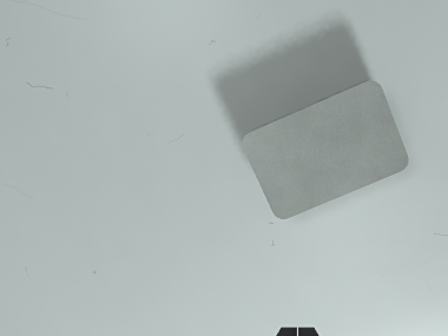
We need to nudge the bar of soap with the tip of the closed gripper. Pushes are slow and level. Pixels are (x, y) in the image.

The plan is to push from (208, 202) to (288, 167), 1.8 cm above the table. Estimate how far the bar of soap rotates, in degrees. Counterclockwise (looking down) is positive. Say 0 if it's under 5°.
0
